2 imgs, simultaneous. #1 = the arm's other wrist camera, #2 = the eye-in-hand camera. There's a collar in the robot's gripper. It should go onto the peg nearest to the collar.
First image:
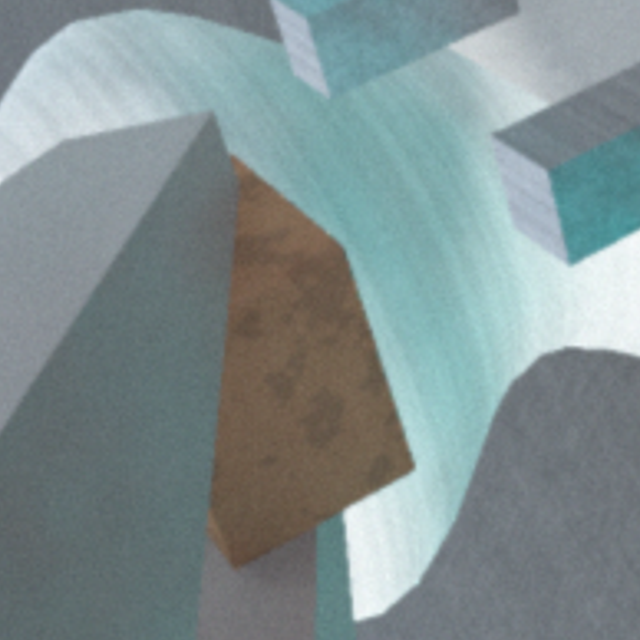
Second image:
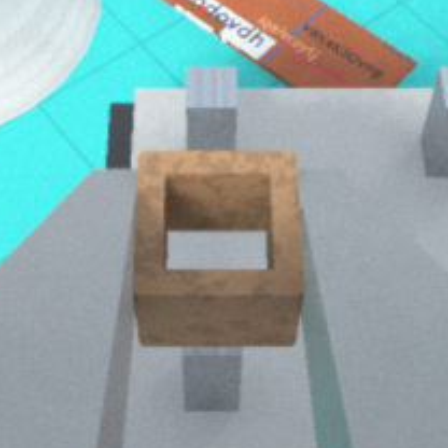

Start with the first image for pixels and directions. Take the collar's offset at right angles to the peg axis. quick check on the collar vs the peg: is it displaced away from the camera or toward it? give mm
toward the camera, 2 mm
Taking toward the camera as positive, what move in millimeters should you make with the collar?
-2 mm
